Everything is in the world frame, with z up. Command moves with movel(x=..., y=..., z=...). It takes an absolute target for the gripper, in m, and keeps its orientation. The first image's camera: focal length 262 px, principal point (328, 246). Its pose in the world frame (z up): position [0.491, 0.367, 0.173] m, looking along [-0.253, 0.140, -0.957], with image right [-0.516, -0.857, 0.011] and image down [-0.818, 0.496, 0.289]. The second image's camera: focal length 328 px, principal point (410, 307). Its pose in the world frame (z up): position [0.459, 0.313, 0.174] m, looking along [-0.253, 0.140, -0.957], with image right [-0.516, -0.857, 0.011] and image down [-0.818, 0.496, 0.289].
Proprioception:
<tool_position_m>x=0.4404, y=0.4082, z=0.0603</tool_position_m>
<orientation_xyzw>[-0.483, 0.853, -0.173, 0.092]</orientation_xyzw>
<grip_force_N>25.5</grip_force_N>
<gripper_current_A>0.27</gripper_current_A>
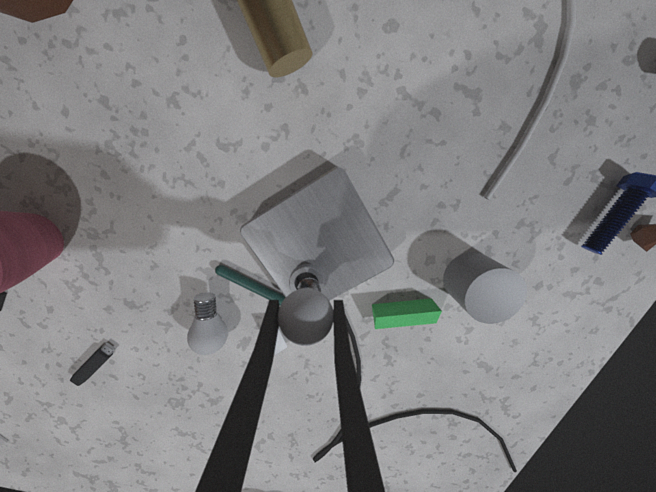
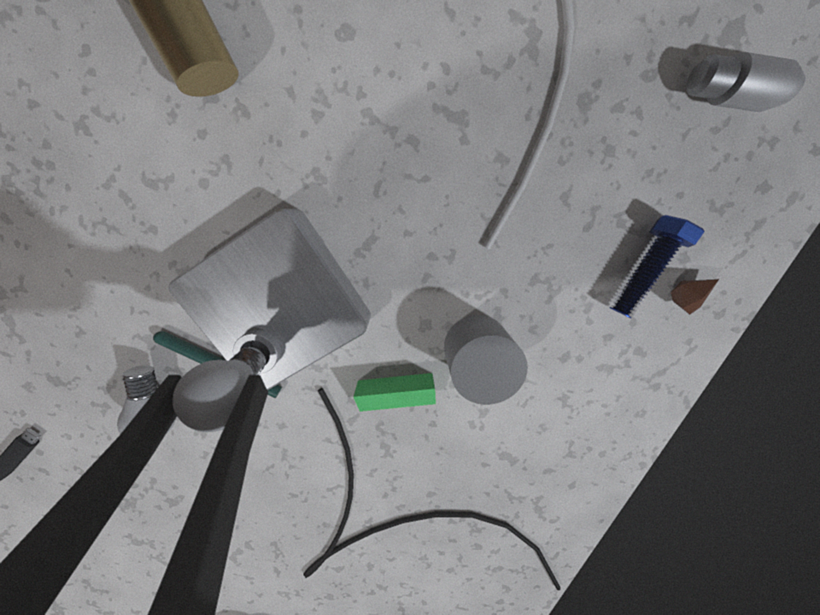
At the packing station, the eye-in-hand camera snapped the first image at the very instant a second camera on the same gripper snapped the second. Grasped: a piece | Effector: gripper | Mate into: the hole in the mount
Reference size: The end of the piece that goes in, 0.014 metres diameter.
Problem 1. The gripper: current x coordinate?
0.4404 m
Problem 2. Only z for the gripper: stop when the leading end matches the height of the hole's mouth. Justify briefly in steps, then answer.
Now at x=0.4404, y=0.4082, z=0.0603
Move by x=0.0000, y=0.0000, z=-0.0086
x: 0.4404 + 0.0000 = 0.4404
y: 0.4082 + 0.0000 = 0.4082
z: 0.0603 - 0.0086 = 0.0517
Answer: movel(x=0.4404, y=0.4082, z=0.0517)
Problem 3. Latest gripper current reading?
0.27 A
